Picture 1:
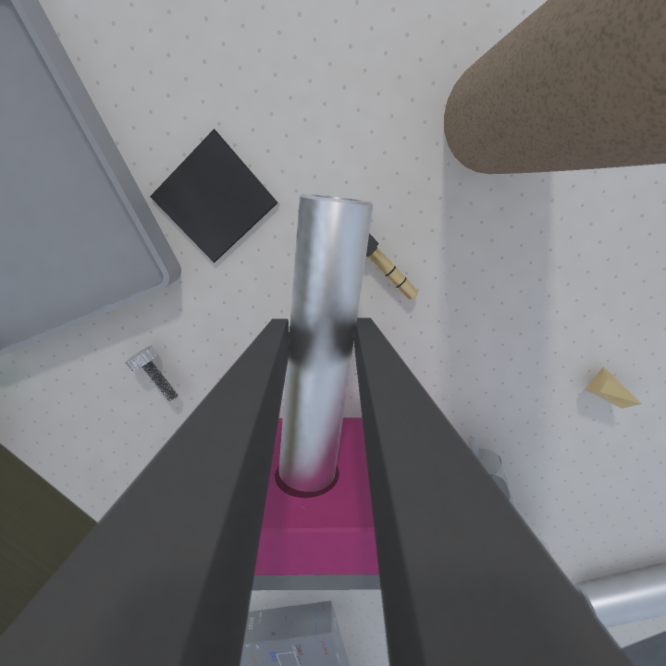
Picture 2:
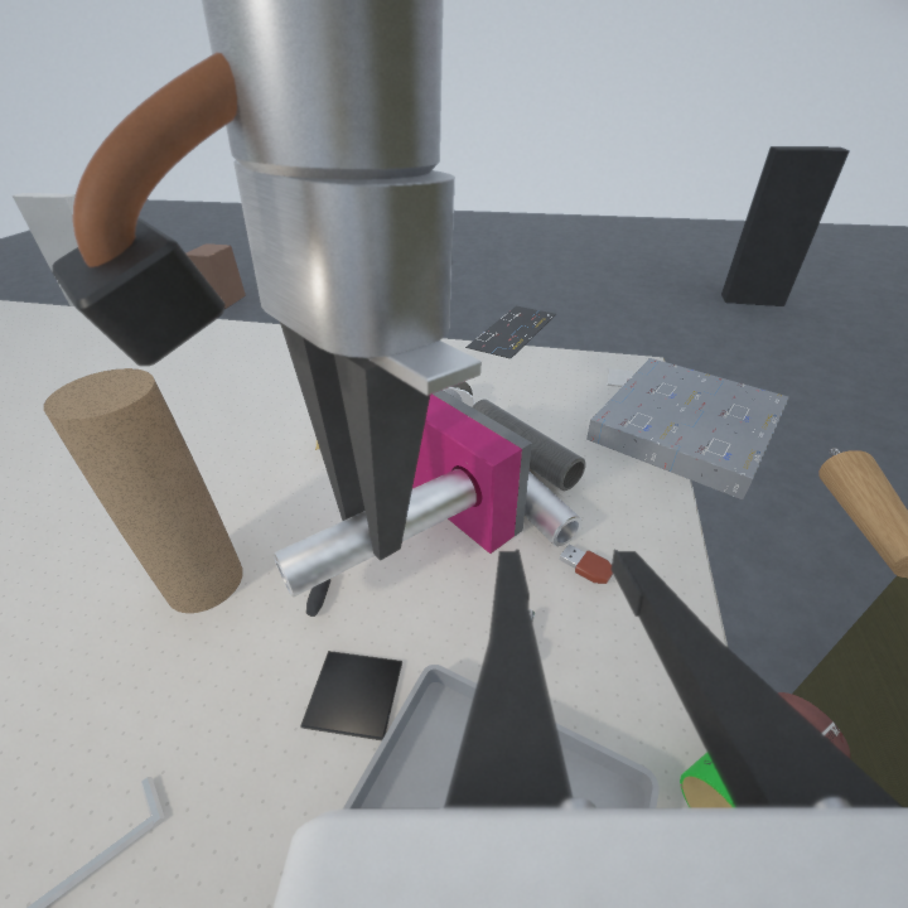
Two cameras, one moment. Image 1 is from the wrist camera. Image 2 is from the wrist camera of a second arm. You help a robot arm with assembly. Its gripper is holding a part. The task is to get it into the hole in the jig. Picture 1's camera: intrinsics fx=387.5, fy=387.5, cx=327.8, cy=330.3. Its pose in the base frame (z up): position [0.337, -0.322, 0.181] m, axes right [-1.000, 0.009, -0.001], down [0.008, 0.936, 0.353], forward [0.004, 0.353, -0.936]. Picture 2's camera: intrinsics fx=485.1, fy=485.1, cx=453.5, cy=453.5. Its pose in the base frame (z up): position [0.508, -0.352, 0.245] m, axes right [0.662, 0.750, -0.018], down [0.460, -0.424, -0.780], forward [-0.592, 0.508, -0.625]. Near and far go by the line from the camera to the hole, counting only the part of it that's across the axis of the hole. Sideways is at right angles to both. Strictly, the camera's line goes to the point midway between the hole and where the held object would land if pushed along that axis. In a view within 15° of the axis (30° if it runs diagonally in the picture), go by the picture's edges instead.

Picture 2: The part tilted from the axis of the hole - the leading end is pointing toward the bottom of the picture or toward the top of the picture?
Down

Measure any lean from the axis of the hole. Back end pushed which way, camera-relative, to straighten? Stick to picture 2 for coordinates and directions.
Toward the camera.

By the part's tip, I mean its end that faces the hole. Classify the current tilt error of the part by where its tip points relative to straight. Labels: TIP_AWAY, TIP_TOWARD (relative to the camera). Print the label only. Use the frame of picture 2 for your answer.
TIP_TOWARD

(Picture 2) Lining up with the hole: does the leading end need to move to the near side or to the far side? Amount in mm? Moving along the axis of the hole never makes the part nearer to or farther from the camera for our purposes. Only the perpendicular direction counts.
0.1 mm to the near side

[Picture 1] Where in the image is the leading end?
(307, 470)

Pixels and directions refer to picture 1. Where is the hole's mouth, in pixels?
(307, 473)

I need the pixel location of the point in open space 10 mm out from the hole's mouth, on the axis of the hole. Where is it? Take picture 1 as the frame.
(306, 454)

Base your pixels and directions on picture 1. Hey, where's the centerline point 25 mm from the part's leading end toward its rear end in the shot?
(312, 422)

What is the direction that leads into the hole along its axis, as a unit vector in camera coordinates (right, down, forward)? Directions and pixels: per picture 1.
[0.01, 0.94, 0.35]

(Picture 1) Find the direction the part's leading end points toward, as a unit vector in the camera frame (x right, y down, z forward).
[-0.11, 0.93, 0.36]

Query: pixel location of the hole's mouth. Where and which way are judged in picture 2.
(466, 486)

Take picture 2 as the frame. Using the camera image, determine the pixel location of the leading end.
(464, 487)

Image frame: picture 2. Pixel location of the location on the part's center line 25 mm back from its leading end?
(429, 504)

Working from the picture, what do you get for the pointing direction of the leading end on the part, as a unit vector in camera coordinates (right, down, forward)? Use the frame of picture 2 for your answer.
[0.82, -0.36, 0.44]

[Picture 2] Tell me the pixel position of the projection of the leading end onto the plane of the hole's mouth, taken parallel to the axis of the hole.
(466, 486)

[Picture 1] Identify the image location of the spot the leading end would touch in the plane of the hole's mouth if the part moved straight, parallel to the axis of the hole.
(307, 473)
